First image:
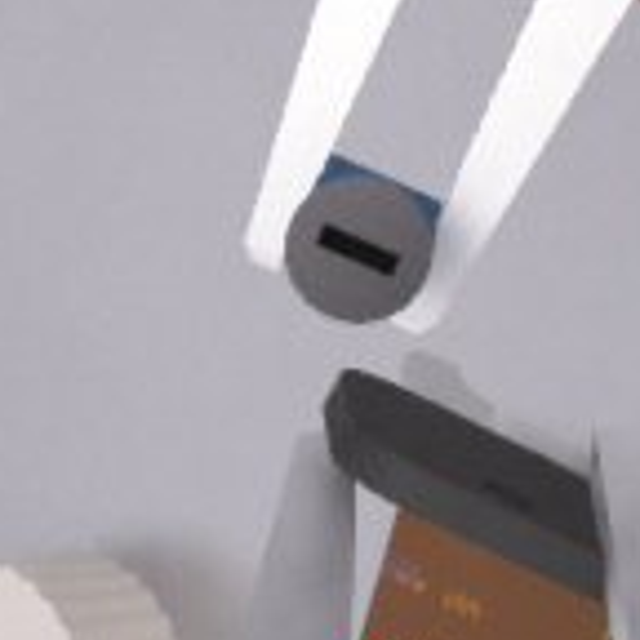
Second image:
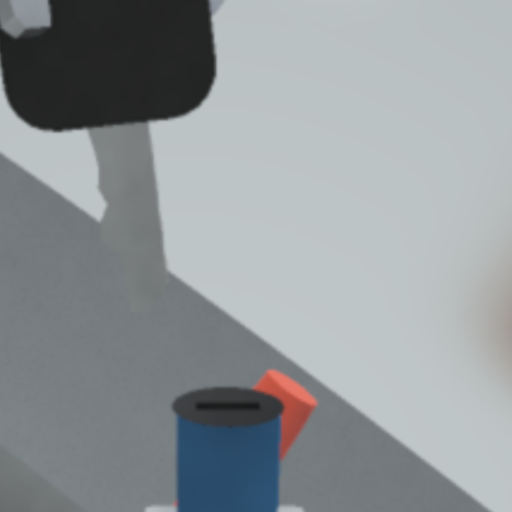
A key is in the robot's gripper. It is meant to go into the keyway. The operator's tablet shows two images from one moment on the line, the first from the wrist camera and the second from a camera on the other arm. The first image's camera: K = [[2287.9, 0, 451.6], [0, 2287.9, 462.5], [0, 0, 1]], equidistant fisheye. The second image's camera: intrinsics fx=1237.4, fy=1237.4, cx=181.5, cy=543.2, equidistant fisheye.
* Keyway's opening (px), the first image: (358, 250)
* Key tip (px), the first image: (439, 370)
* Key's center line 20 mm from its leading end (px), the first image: (464, 431)
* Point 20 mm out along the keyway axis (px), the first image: (344, 290)
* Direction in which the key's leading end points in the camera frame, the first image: [-0.10, -0.27, 0.96]
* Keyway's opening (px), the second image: (228, 406)
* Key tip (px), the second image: (141, 309)
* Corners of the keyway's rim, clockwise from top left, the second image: (196, 403), (259, 403), (260, 409), (196, 409)
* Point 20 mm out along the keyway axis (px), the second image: (230, 240)
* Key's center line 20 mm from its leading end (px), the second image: (119, 143)
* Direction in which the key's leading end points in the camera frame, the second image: [0.11, 0.87, 0.48]
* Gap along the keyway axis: 10 mm
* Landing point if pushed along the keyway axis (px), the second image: (142, 392)
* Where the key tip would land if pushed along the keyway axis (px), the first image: (441, 345)

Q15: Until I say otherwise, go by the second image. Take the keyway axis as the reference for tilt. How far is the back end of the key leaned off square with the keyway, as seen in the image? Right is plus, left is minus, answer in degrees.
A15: -6°

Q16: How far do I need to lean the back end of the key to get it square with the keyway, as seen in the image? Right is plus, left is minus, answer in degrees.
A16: 6°

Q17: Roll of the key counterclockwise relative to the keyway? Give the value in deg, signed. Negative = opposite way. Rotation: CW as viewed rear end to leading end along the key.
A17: -4

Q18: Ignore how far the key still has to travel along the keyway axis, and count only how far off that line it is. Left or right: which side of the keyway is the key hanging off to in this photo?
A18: left

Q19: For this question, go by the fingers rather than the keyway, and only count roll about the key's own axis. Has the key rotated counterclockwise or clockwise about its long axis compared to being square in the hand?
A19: Clockwise

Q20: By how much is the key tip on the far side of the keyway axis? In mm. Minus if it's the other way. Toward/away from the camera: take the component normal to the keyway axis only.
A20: 5

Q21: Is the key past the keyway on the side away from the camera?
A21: Yes

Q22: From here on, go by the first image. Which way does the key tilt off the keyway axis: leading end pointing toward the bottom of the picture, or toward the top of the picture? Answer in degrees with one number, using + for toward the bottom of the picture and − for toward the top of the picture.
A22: -1

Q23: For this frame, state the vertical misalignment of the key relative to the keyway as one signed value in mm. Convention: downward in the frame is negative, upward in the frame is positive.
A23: -9 mm

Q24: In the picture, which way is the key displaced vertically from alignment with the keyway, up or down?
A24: Down
